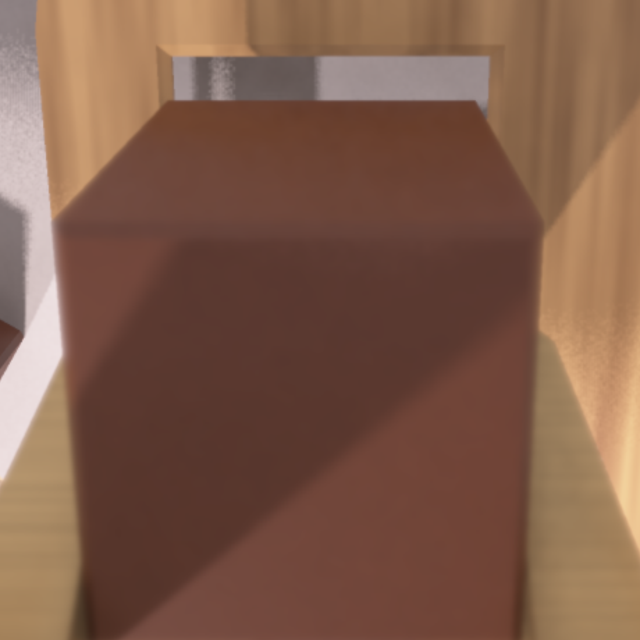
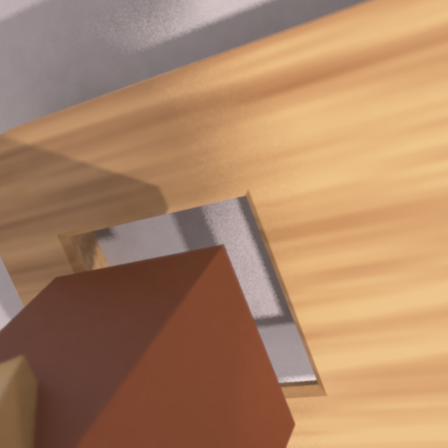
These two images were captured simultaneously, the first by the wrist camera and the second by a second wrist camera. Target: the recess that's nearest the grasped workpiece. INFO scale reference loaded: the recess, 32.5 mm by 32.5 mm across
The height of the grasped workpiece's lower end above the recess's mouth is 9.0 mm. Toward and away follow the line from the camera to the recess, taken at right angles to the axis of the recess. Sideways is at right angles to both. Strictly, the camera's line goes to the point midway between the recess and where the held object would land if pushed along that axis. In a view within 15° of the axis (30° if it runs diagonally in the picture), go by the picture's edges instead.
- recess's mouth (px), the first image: (331, 216)
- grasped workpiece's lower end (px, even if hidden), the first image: (323, 248)
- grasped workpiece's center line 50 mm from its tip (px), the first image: (302, 439)
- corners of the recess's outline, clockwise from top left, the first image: (169, 57), (491, 57), (481, 362), (184, 362)
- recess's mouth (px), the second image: (185, 311)
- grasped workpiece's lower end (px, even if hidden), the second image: (172, 344)
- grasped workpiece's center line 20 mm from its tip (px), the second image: (114, 428)
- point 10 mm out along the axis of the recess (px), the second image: (161, 345)
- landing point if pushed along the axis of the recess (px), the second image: (193, 313)
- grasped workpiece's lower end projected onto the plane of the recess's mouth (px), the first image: (325, 227)

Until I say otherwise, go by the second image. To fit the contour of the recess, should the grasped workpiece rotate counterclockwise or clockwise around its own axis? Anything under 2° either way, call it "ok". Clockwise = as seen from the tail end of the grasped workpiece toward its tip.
ok

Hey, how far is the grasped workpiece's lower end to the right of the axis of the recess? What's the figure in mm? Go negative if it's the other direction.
1

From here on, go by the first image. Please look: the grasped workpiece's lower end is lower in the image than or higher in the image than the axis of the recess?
lower

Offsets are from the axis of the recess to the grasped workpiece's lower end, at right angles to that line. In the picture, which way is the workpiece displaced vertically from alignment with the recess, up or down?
Down
